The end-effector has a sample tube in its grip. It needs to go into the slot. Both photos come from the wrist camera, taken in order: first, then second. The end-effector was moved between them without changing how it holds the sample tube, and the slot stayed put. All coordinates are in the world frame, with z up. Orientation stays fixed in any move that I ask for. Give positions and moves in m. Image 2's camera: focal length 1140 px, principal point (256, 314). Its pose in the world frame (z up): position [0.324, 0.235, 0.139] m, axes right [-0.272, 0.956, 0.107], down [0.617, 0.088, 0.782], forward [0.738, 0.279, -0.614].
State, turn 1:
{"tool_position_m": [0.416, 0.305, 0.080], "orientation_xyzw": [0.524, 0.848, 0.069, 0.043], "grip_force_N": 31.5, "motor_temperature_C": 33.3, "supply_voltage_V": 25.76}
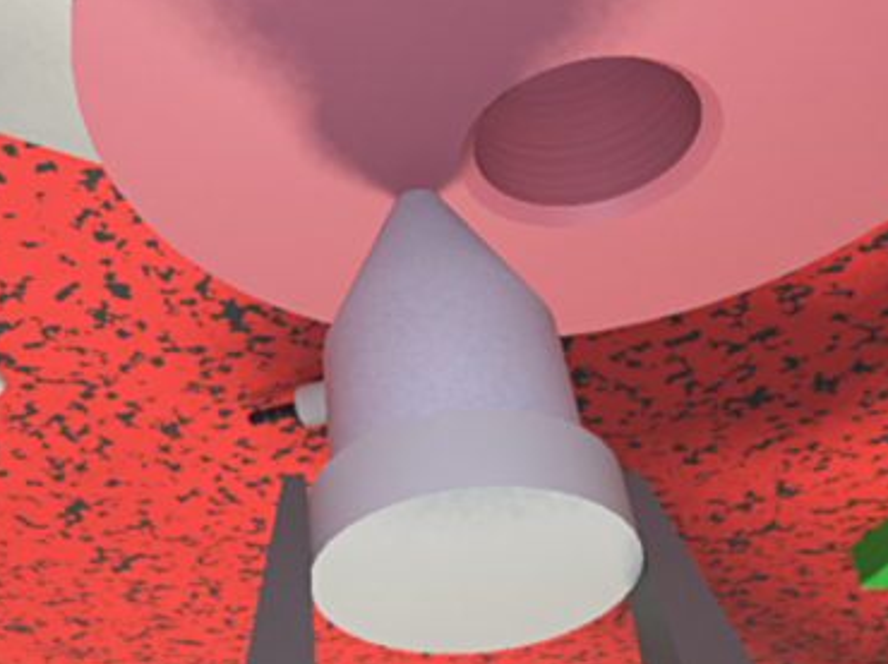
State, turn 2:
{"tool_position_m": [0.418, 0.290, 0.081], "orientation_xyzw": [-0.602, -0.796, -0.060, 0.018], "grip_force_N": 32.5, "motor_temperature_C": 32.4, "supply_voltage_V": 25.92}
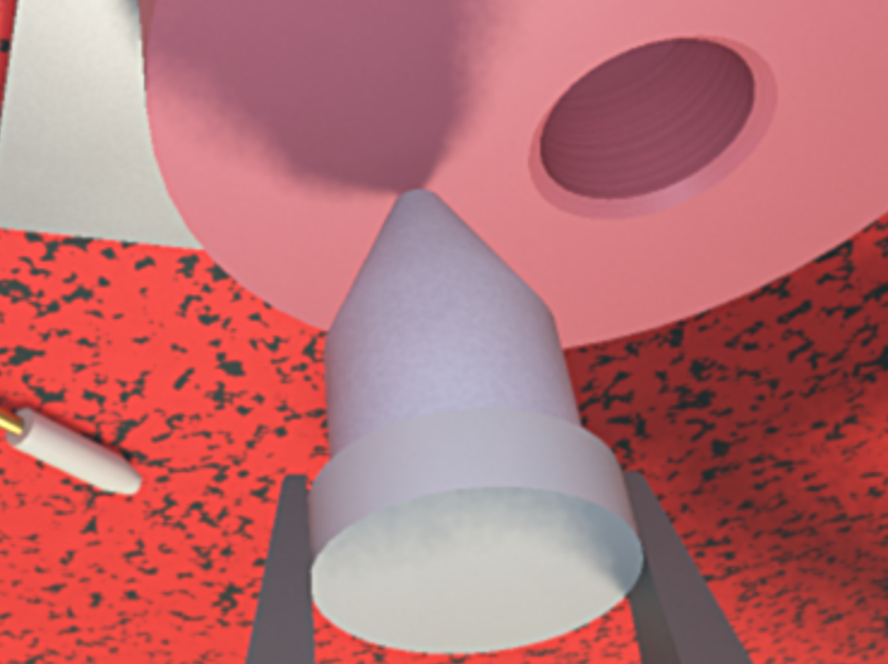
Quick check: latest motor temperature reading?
32.4 C

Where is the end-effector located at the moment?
[0.418, 0.290, 0.081]

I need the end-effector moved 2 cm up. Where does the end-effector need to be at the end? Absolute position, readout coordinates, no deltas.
[0.418, 0.290, 0.101]
